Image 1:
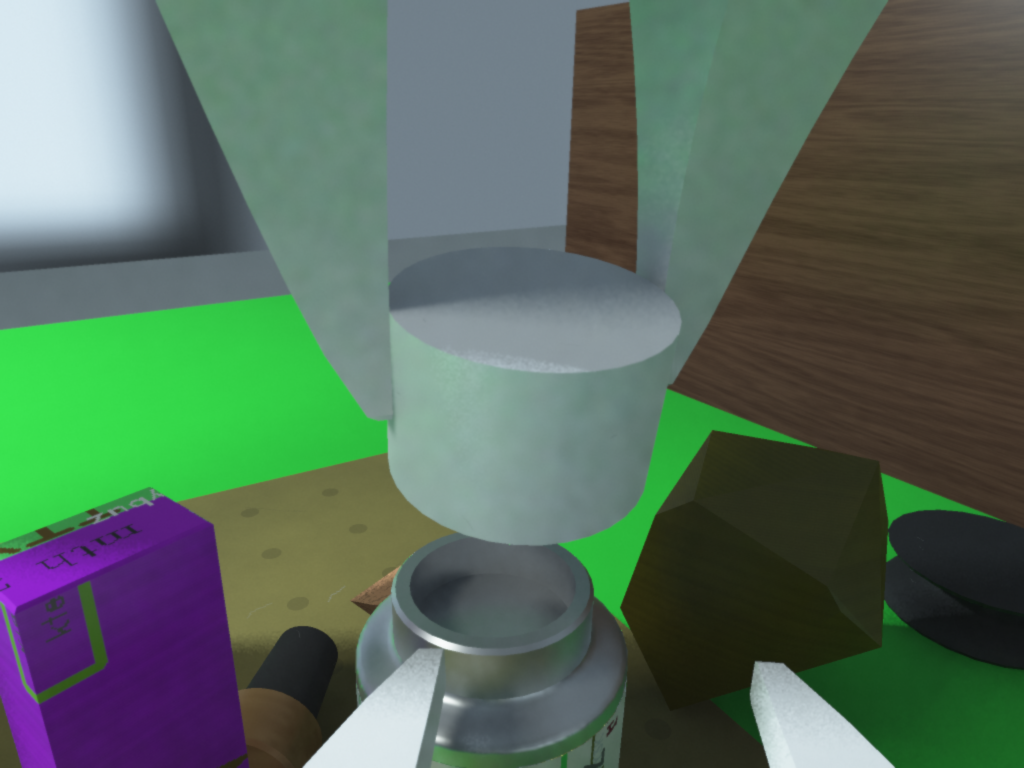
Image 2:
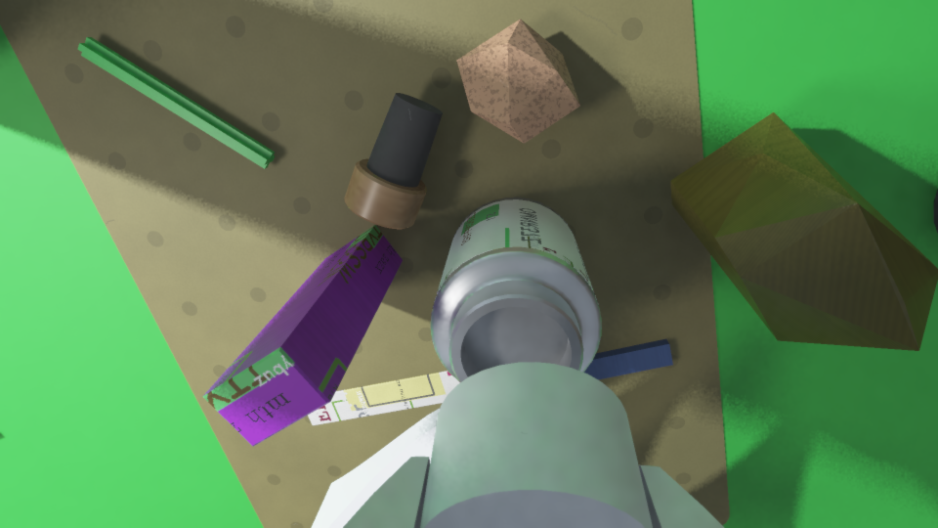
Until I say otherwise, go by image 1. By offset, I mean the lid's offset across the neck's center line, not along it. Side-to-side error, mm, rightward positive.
4.1 mm

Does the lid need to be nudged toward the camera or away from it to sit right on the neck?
Away from it

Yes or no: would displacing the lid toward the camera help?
No

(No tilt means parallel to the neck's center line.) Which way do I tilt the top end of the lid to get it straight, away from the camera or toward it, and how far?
Away from the camera, 11 degrees

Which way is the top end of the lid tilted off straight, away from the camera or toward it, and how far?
Toward the camera, 11 degrees

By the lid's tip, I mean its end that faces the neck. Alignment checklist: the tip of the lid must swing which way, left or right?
right
